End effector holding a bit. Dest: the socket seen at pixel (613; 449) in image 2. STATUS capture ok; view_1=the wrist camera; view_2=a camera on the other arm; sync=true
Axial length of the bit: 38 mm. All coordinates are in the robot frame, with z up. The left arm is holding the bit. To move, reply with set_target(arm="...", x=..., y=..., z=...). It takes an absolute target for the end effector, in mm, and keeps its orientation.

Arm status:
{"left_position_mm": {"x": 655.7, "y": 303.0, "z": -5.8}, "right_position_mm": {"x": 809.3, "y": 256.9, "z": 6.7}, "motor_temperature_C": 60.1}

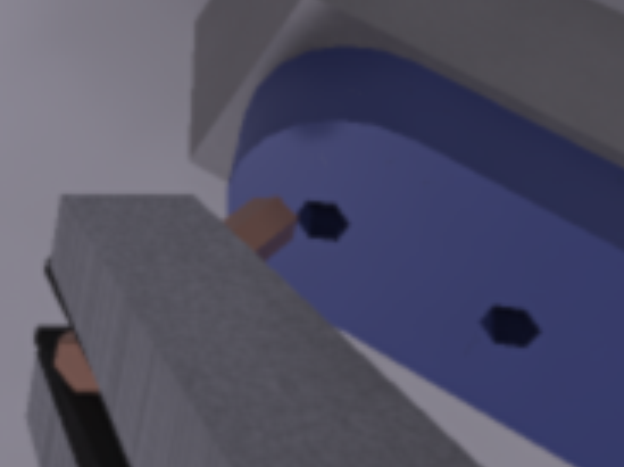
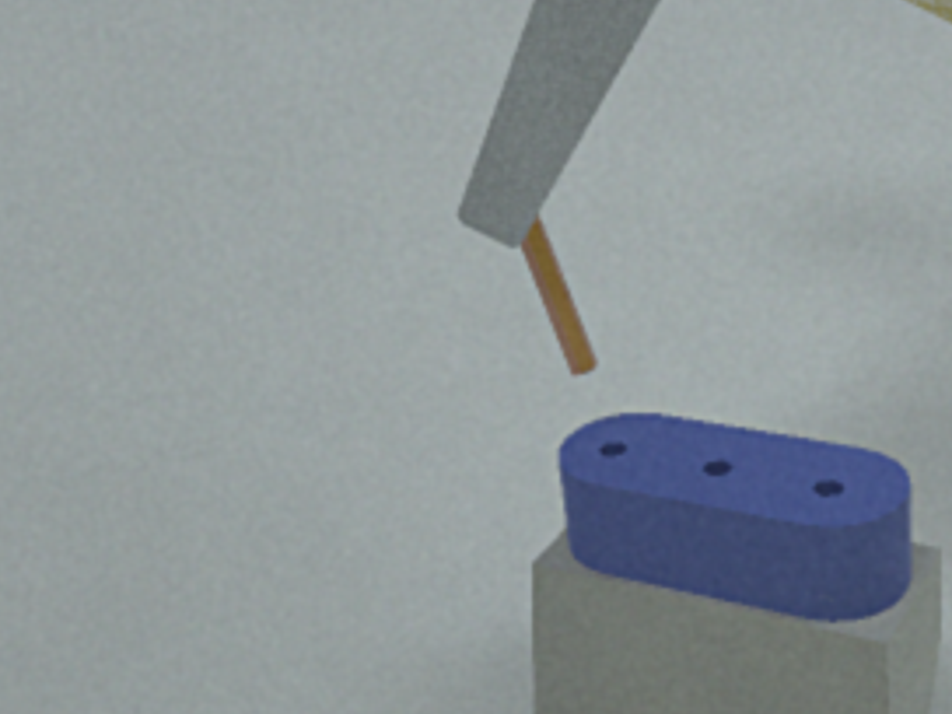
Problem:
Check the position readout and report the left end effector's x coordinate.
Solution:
655.7 mm

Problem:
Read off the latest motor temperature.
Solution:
60.1 C

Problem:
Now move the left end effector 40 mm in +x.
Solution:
set_target(arm="left", x=695.7, y=303.0, z=-5.8)
